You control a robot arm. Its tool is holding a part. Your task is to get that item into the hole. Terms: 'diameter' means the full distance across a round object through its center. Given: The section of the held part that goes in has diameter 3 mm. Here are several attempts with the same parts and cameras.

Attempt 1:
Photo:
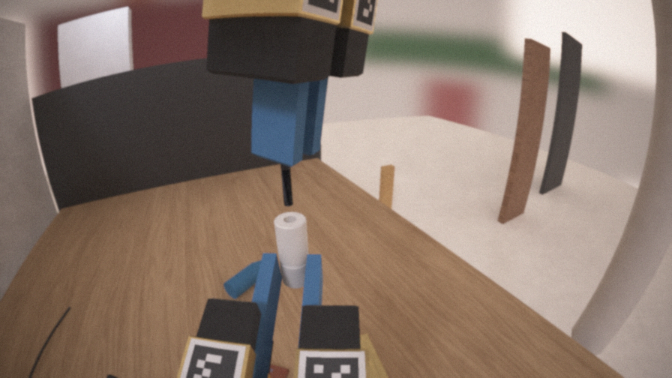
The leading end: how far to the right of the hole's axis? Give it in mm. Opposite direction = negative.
0

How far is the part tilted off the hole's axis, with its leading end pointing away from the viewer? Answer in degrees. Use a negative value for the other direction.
0

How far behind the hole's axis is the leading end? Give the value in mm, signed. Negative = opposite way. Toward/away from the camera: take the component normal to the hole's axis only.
0
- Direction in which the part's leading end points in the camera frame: [0.00, 0.91, 0.42]

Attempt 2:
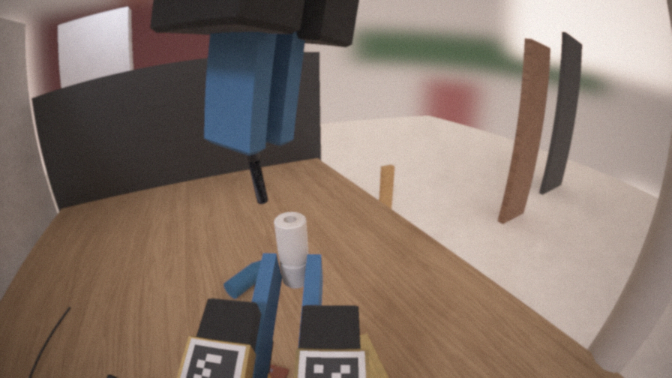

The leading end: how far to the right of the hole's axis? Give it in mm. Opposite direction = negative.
-7

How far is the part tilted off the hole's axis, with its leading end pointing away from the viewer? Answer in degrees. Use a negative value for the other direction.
+7

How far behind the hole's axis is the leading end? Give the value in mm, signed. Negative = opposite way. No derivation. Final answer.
-14
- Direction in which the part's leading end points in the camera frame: [0.04, 0.83, 0.55]

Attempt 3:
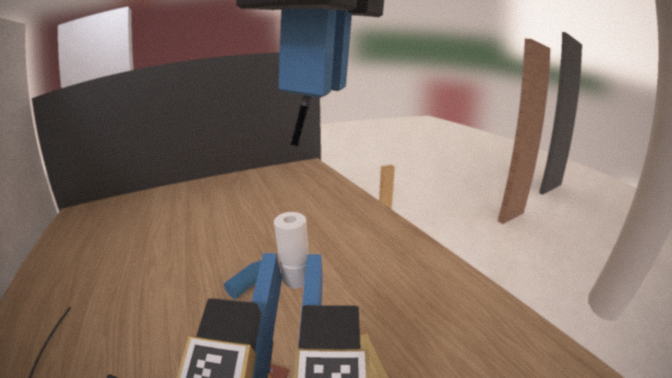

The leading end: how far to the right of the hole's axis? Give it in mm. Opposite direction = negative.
+3

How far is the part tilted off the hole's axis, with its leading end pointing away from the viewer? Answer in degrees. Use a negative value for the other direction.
-12

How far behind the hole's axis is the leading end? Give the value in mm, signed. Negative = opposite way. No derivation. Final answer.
0
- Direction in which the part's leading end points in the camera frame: [-0.26, 0.95, 0.17]
